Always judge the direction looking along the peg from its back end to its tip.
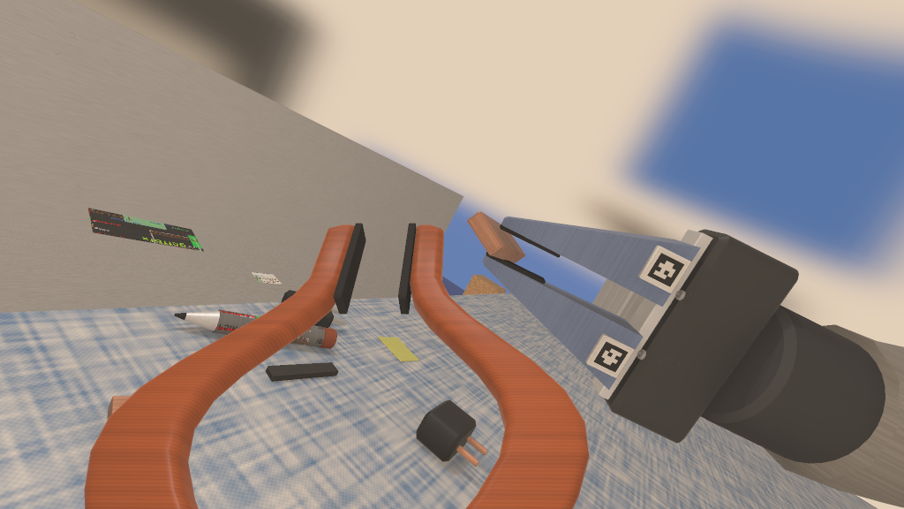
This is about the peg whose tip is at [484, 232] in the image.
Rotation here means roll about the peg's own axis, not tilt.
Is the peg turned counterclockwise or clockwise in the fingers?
Counterclockwise
